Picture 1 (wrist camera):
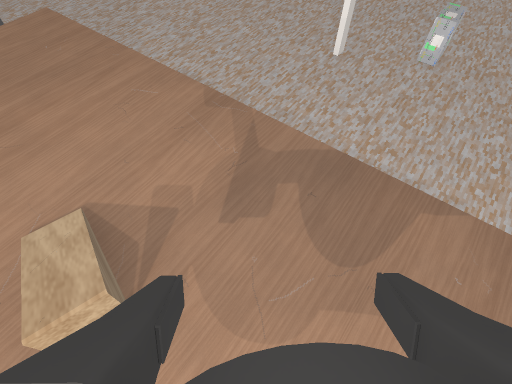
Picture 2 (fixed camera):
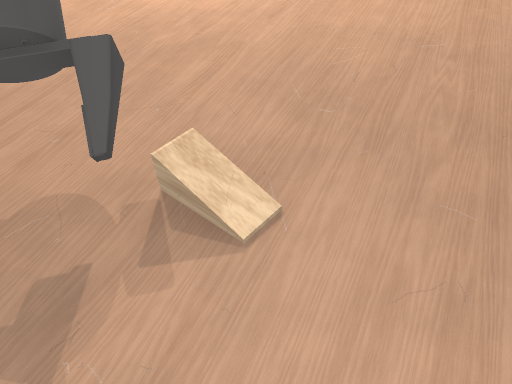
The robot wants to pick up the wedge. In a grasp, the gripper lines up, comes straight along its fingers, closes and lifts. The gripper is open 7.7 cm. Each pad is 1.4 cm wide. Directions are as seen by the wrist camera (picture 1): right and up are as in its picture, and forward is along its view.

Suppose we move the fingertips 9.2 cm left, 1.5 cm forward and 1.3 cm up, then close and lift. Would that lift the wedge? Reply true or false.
false

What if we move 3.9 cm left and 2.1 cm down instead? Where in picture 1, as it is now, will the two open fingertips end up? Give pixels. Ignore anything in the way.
(85, 341) and (277, 338)
